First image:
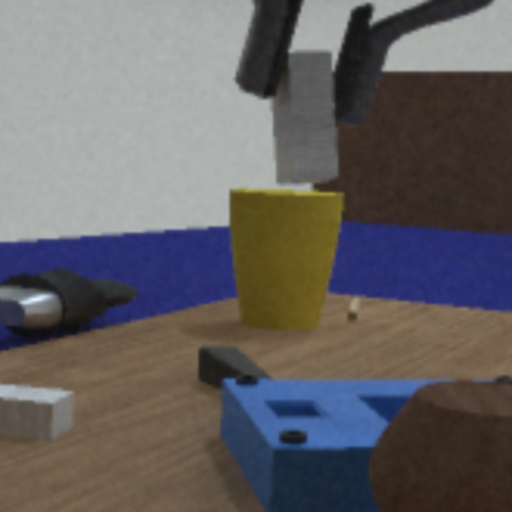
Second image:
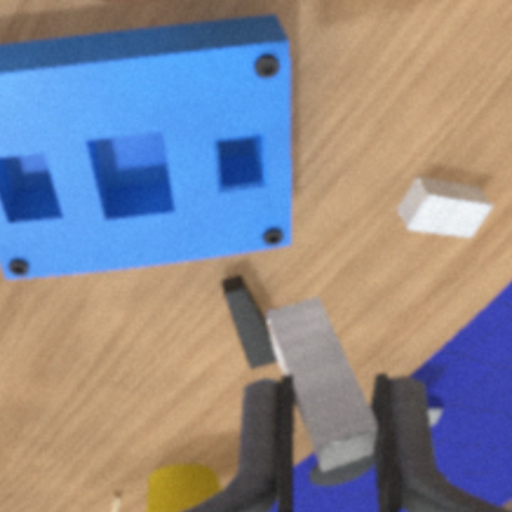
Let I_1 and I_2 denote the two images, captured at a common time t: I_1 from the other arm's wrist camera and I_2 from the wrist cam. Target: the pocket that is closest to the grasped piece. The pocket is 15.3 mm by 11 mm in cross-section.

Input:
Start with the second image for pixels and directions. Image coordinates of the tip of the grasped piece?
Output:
(294, 322)
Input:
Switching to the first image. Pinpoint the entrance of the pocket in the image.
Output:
(296, 408)
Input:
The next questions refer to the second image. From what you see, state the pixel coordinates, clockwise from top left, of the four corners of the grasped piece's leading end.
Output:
(265, 312), (318, 295), (321, 331), (273, 347)
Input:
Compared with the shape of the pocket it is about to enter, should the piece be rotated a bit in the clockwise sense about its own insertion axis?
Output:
Yes
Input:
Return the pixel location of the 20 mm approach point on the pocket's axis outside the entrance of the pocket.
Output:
(256, 217)
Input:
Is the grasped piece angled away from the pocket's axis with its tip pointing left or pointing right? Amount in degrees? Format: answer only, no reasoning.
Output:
Left, 4°
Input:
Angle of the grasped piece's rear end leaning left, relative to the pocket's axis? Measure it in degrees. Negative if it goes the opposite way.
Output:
-4
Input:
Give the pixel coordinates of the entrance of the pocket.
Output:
(241, 164)
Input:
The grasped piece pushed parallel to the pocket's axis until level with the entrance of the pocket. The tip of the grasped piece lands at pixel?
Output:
(245, 154)
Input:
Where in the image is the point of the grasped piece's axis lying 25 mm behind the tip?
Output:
(344, 438)
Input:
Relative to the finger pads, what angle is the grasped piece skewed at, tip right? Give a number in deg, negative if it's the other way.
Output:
-19
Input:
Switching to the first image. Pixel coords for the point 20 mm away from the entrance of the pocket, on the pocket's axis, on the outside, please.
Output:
(301, 325)
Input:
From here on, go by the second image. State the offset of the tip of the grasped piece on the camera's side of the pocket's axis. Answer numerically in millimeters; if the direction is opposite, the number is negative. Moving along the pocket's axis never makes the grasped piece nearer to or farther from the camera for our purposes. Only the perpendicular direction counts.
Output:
3
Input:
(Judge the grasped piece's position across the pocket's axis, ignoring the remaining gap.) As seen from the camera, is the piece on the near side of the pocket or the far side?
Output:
near
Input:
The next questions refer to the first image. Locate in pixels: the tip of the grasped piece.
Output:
(307, 182)
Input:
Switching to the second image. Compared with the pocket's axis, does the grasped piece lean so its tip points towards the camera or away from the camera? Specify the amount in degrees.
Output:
Towards, 7°
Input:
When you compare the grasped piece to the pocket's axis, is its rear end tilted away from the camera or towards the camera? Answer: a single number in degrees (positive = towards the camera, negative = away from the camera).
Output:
-7
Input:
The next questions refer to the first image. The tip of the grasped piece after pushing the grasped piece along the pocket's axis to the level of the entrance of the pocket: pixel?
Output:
(295, 411)
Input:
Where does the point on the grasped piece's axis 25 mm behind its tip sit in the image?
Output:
(300, 69)
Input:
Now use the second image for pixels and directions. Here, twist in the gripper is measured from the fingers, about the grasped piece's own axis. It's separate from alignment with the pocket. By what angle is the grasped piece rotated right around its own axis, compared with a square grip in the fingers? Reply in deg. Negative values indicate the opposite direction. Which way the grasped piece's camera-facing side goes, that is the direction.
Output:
-4
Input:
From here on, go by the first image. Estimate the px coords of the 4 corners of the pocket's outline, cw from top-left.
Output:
(267, 401), (311, 401), (327, 416), (280, 416)
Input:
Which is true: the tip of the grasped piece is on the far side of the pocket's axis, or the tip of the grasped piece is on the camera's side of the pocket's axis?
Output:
Camera's side
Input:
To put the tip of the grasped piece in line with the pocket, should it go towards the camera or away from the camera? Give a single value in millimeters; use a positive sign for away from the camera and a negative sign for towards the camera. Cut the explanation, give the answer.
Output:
3
